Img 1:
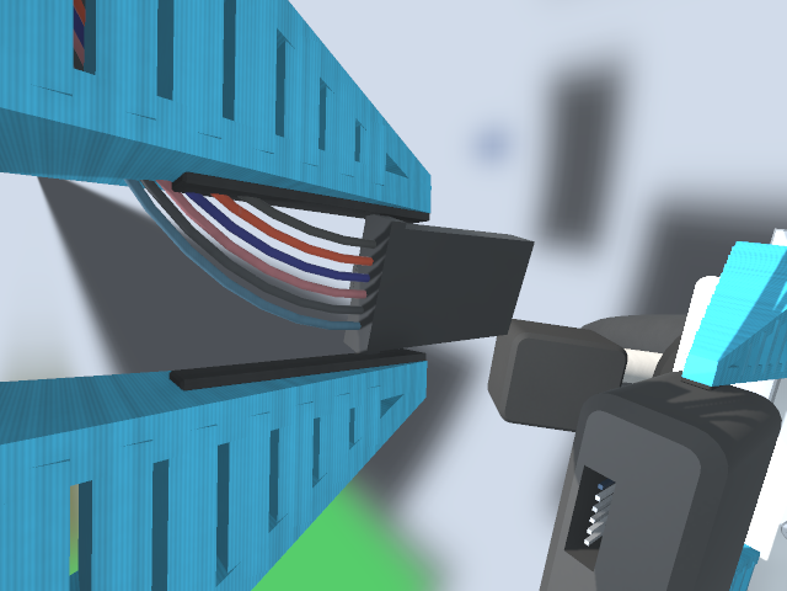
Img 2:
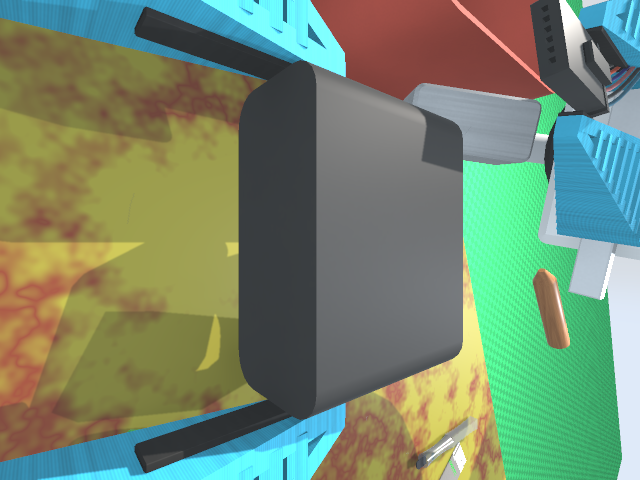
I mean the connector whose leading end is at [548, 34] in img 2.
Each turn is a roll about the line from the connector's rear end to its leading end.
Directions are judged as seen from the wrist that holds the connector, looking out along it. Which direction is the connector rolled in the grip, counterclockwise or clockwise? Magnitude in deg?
18° clockwise
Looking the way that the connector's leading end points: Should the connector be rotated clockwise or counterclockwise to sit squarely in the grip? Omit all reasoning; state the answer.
counterclockwise
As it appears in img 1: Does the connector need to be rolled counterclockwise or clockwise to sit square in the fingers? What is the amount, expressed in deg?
18° counterclockwise
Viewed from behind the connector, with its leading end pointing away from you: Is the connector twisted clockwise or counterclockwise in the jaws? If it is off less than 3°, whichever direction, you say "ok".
clockwise
